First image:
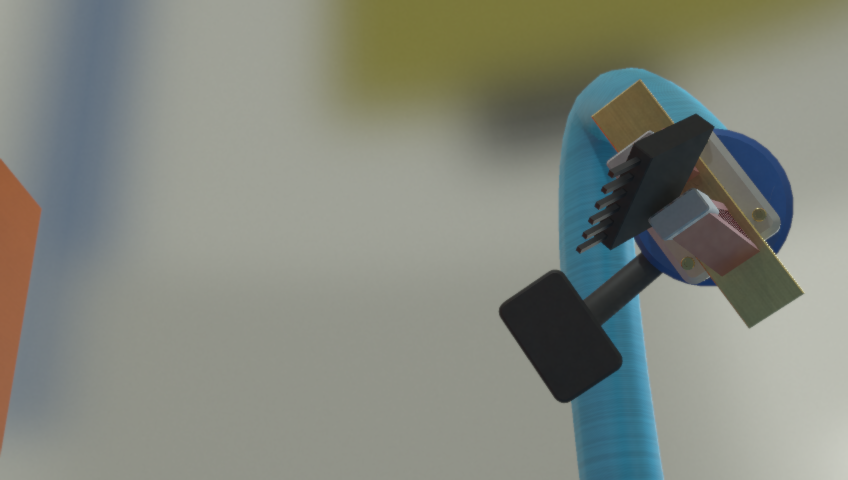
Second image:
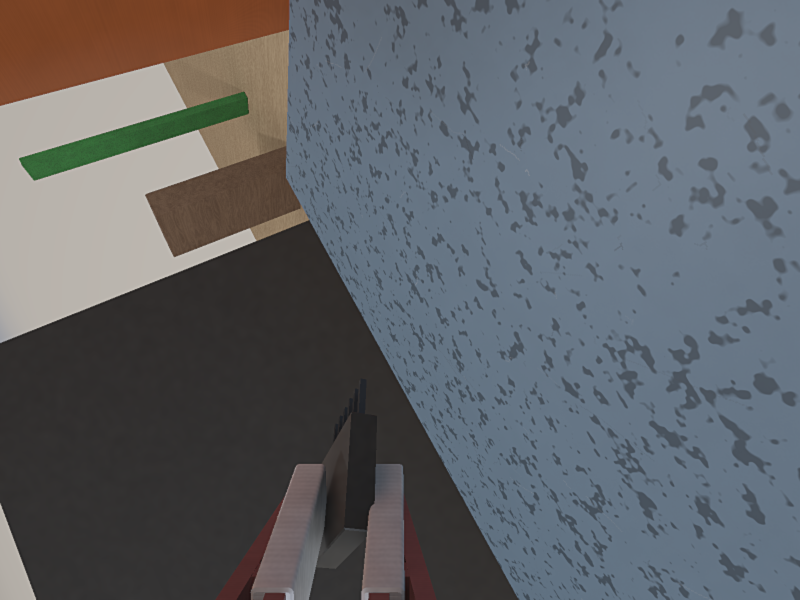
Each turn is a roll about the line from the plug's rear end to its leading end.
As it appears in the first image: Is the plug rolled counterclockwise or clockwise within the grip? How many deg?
counterclockwise, 19°
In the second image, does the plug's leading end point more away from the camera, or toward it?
away
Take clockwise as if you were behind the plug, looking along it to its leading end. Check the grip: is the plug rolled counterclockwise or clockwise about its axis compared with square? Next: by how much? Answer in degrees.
clockwise, 19°
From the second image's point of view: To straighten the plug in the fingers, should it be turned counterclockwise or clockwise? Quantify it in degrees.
counterclockwise, 19°
